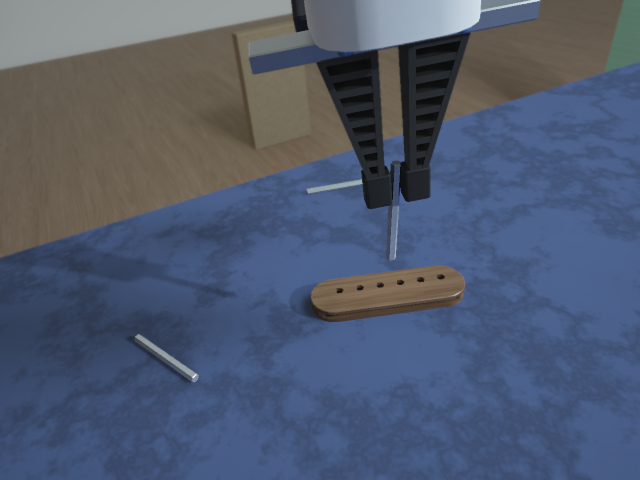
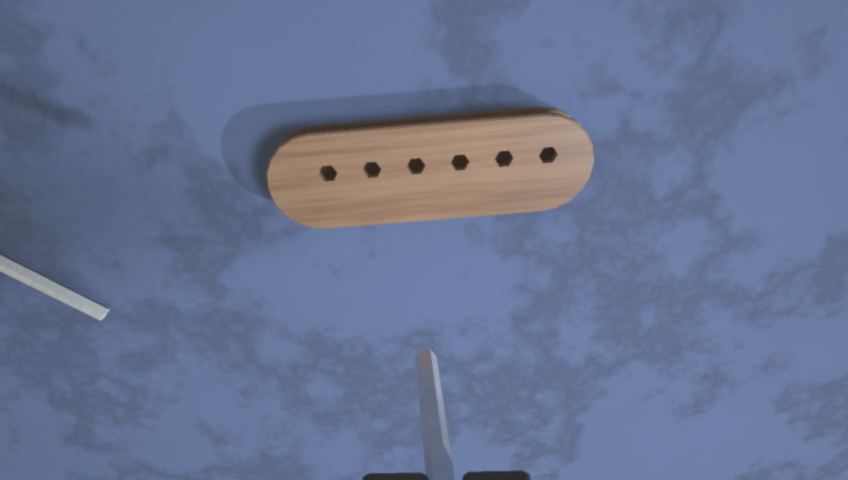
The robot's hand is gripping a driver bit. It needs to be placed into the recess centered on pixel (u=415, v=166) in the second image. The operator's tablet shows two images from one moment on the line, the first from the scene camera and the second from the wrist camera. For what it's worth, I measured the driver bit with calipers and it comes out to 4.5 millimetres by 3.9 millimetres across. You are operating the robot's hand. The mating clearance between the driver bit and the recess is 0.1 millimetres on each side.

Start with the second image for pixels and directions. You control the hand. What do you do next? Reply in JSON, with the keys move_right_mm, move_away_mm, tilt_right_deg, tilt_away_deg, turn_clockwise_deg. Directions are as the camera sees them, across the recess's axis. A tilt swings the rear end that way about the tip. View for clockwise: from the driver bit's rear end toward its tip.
{"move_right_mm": 0.2, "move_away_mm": -27.0, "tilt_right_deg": -2, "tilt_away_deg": 2, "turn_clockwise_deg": 0}
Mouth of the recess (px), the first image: (379, 285)
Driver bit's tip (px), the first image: (390, 258)
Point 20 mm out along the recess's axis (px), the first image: (379, 256)
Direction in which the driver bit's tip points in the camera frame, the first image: [0.05, 0.83, 0.55]
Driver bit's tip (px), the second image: (425, 356)
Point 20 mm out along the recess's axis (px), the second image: (417, 199)
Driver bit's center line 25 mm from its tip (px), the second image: (437, 455)
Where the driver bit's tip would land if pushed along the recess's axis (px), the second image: (420, 257)
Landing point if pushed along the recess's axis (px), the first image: (389, 321)
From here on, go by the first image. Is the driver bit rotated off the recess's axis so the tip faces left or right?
Left
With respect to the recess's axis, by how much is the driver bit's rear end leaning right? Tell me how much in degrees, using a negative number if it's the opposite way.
2
